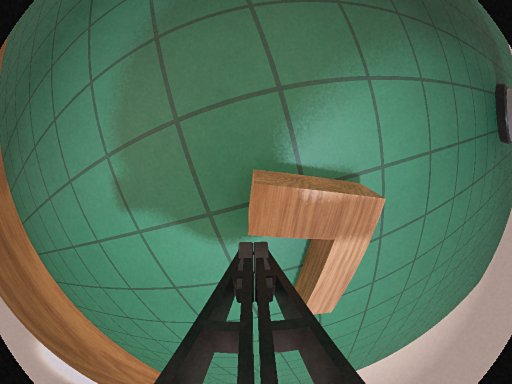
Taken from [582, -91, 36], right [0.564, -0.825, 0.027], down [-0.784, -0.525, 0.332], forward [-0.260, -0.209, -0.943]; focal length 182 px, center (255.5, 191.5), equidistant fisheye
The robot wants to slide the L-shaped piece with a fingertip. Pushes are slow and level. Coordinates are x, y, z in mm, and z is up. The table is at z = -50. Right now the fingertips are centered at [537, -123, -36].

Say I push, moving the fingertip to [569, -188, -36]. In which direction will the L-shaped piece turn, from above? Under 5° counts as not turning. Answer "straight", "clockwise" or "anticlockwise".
anticlockwise

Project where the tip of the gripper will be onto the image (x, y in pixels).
[372, 252]
